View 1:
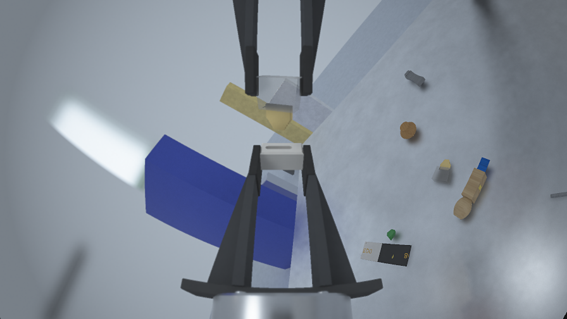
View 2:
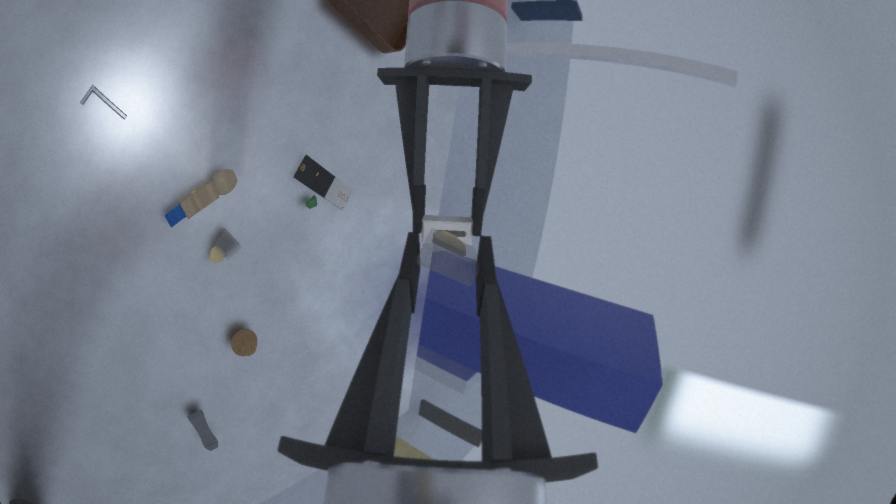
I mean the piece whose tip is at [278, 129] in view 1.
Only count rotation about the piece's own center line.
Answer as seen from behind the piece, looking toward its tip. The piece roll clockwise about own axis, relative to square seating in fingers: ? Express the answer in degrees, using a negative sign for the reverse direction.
+24
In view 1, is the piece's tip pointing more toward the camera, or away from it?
away
